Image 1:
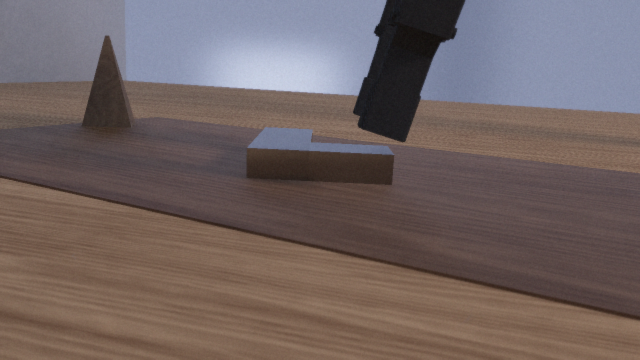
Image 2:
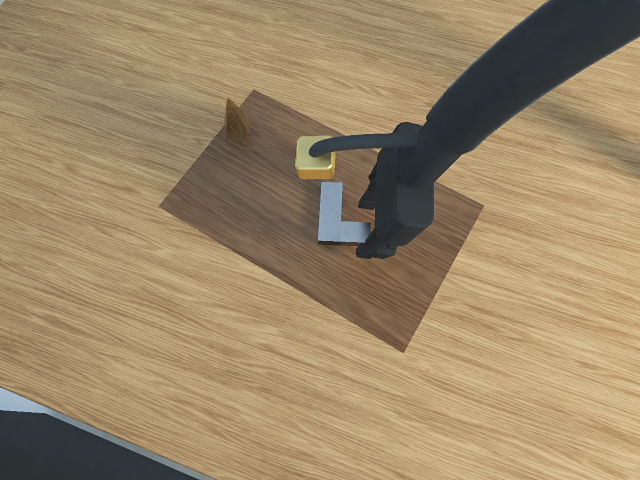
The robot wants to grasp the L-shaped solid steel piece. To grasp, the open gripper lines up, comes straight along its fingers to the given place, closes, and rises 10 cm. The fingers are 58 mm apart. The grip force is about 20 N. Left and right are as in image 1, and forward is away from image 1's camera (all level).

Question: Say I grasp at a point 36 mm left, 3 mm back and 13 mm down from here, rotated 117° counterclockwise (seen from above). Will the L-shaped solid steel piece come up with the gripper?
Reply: No
